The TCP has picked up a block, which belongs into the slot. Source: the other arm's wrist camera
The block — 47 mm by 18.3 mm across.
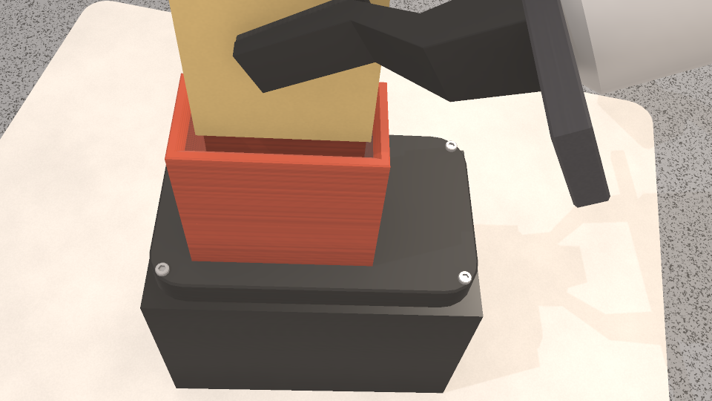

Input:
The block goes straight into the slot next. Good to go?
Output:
Yes. It's lined up and straight, so push it straight in.
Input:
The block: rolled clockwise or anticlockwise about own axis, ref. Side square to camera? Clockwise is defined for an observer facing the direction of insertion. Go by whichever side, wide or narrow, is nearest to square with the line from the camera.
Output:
clockwise
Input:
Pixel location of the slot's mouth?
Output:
(281, 117)
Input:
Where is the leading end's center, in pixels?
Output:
(285, 113)
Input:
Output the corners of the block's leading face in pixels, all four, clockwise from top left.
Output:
(203, 85), (369, 92), (370, 142), (195, 135)
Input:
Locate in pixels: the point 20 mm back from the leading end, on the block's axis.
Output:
(284, 60)
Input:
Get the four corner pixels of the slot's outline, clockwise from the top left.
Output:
(194, 84), (372, 91), (374, 153), (183, 145)
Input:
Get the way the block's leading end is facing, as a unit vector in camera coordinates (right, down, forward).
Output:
[-0.07, 0.56, 0.83]
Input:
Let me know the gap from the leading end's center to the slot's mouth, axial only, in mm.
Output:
2
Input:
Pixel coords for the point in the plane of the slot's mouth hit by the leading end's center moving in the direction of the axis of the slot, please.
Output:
(285, 117)
